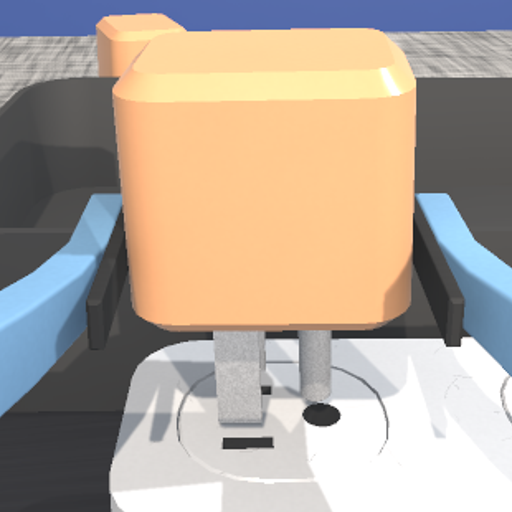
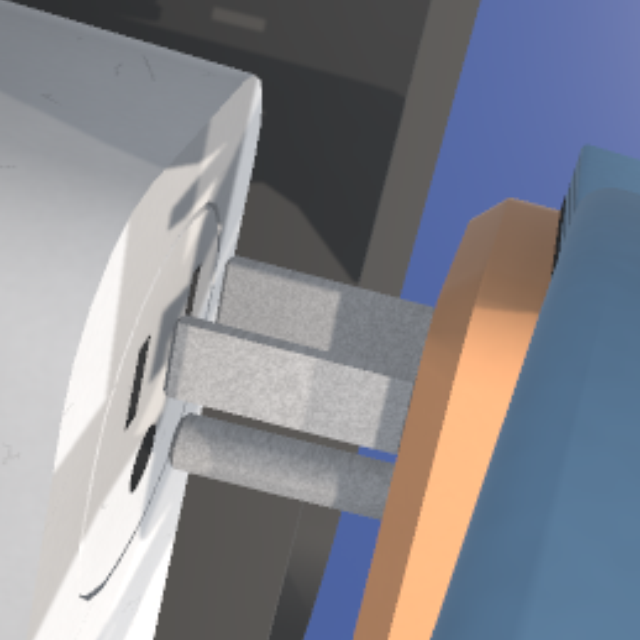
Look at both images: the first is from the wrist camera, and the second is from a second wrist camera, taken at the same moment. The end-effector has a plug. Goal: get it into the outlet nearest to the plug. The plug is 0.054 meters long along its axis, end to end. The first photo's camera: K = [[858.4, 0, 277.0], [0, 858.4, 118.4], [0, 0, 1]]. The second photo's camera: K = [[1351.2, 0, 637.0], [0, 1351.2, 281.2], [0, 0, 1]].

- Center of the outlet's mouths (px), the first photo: (282, 415)
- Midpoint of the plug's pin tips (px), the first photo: (277, 394)
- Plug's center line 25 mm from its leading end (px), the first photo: (272, 247)
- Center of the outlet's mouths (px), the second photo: (154, 397)
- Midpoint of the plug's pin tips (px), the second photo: (187, 377)
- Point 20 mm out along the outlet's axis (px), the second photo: (402, 463)
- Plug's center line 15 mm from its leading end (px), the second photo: (370, 423)
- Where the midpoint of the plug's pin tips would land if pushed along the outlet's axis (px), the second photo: (167, 371)
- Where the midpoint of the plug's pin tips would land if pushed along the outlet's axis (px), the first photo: (276, 403)

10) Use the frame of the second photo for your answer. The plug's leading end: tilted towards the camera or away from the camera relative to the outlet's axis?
Away

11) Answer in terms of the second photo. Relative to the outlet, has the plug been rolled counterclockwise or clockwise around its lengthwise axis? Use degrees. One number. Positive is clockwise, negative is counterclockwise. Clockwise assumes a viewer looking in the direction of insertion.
3

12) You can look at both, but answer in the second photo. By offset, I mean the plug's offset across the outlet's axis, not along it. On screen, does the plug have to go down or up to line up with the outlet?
Down

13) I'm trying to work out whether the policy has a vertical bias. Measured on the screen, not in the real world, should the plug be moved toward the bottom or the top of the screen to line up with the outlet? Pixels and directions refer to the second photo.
Bottom

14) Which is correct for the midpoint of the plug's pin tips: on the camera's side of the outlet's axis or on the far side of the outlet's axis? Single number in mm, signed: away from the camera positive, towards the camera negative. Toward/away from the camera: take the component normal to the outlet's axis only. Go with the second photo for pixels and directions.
2.0

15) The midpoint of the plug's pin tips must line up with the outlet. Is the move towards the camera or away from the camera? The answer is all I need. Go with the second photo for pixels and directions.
Towards
